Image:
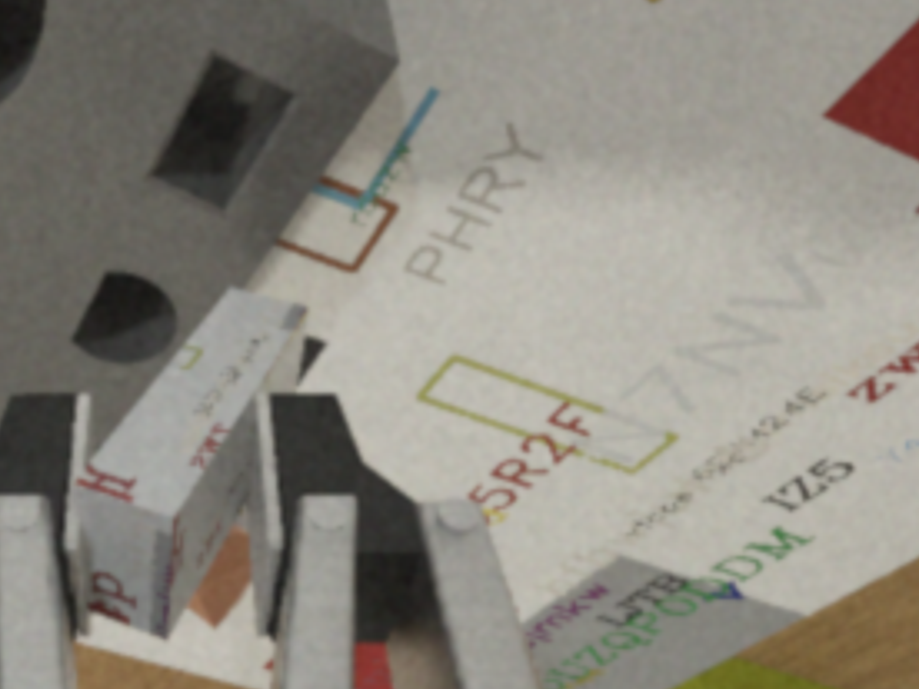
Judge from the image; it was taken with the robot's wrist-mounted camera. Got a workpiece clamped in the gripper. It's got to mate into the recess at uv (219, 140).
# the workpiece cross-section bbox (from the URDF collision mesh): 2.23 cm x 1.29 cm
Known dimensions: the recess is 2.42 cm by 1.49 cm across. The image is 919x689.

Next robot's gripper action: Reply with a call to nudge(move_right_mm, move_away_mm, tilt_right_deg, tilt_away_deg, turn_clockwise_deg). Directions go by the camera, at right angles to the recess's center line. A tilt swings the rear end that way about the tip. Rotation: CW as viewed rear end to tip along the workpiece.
nudge(-8.8, -21.3, 19, 9, 26)
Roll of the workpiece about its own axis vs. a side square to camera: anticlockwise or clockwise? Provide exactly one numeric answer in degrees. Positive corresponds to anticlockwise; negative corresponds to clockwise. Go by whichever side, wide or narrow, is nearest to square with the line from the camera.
22
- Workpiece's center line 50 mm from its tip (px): (129, 555)
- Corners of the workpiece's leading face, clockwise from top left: (230, 287), (309, 306), (291, 420), (220, 400)
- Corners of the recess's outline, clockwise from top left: (214, 57), (295, 98), (224, 213), (151, 179)
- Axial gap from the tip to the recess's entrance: 30.6 mm
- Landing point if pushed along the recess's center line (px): (264, 247)
